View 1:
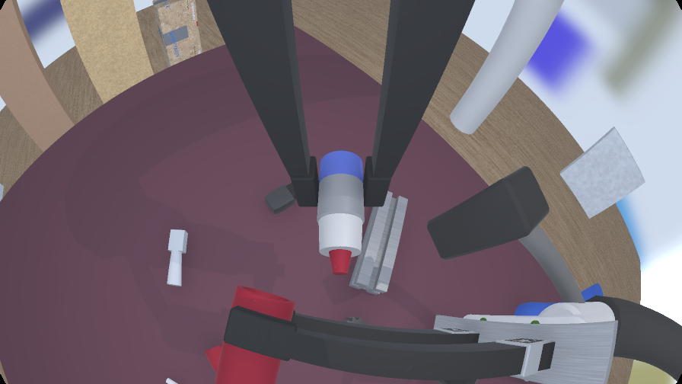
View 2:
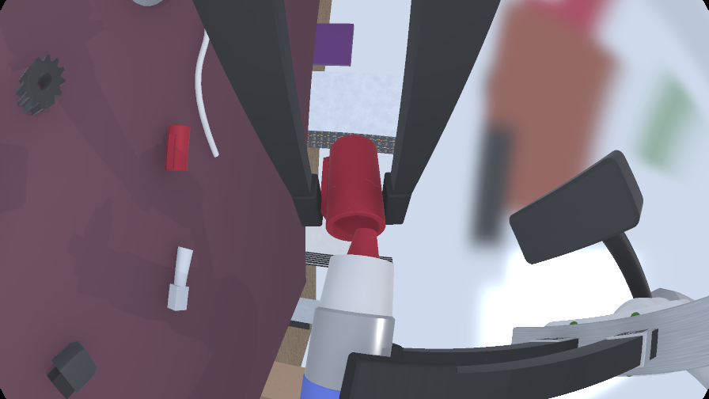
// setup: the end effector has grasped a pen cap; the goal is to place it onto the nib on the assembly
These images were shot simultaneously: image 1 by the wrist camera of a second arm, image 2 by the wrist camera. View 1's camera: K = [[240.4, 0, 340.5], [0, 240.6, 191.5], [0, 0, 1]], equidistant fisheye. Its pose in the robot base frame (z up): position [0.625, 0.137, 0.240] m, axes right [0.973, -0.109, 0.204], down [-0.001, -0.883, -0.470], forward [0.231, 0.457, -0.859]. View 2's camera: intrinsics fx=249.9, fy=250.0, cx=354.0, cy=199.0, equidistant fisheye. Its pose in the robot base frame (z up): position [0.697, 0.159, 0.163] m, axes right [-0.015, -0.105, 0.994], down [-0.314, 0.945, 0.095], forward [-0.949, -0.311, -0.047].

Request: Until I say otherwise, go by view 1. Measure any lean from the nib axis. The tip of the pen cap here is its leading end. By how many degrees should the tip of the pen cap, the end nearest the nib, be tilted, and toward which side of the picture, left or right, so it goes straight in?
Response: 10.9° to the left
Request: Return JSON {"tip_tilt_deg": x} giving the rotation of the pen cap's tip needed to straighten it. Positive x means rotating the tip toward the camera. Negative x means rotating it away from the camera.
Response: {"tip_tilt_deg": -8.8}
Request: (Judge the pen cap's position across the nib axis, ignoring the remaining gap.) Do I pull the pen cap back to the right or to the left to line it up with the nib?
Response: right
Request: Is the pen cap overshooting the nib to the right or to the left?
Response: left
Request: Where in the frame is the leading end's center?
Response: (266, 294)
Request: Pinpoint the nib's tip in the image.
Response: (340, 273)
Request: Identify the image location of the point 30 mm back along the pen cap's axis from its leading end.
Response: (246, 375)
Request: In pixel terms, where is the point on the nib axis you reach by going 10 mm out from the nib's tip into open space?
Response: (339, 304)
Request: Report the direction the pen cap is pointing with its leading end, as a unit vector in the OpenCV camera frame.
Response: [0.22, -0.89, 0.39]
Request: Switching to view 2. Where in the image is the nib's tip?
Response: (366, 231)
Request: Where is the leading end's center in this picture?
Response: (355, 228)
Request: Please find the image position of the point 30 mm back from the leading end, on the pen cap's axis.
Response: (353, 162)
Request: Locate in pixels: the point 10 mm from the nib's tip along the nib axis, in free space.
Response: (371, 192)
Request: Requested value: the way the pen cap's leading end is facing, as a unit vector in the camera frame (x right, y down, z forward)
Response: [0.02, 0.81, -0.59]
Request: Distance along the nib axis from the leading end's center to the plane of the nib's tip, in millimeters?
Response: 8 mm
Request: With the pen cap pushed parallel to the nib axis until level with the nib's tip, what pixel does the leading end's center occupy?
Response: (352, 253)
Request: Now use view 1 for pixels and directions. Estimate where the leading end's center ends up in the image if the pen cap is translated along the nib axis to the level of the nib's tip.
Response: (268, 269)
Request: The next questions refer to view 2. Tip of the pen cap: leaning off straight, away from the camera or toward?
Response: Toward
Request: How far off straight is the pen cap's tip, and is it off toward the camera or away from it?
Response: 10.8°, toward the camera
